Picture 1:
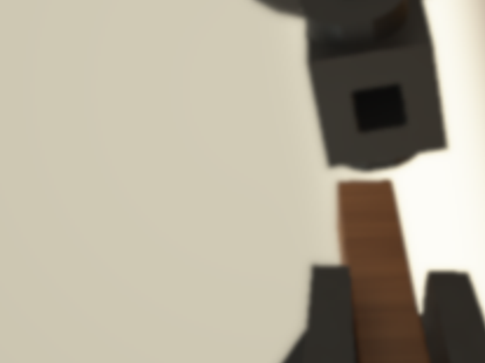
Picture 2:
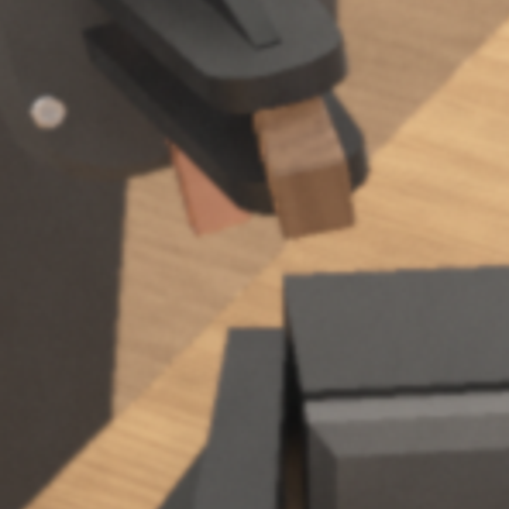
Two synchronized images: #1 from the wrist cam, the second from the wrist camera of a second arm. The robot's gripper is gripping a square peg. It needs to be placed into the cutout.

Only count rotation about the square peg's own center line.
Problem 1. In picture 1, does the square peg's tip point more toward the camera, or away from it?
Away
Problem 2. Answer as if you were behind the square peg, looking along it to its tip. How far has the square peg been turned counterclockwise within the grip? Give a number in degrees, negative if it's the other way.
+2.4
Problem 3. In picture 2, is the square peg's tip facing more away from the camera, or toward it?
Toward
